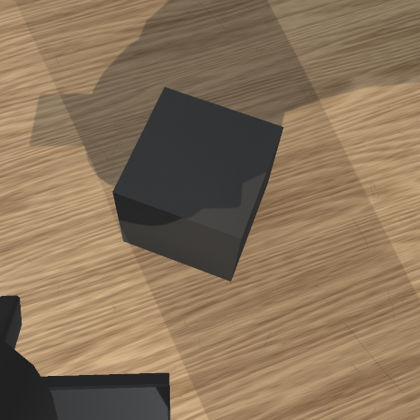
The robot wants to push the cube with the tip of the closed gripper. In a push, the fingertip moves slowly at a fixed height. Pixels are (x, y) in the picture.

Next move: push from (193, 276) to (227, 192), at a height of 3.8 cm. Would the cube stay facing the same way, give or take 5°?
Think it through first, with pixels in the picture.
In the picture, it goes mostly up.
The center of mass is at (198, 187). Projected to the push's height, it's at (199, 181).
The push's line passes right of the center of mass.
Pushing up, right of the center of mass, turns it counterclockwise.
Answer: No
